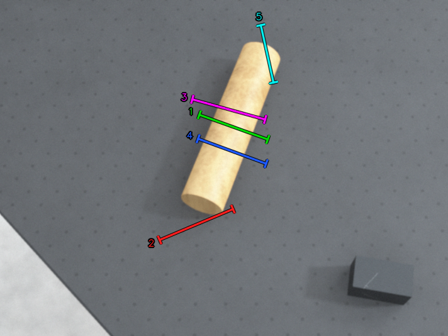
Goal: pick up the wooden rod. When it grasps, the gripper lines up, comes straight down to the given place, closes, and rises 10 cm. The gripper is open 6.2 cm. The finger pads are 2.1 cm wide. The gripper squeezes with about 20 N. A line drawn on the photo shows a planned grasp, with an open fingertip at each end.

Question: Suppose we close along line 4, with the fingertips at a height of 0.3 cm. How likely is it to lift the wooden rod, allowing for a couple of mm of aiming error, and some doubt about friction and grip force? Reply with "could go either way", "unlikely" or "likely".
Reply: likely
